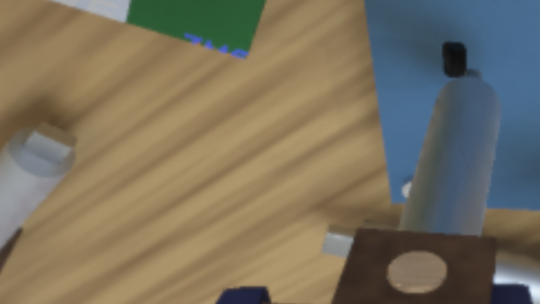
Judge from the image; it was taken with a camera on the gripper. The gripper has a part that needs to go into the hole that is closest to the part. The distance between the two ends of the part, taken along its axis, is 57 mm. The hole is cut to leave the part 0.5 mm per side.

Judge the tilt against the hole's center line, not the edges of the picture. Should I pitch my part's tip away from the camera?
No.
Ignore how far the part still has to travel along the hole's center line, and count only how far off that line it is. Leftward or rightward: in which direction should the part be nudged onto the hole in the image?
Leftward
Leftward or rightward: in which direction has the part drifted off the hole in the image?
Rightward
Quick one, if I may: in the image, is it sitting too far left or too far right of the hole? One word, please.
right
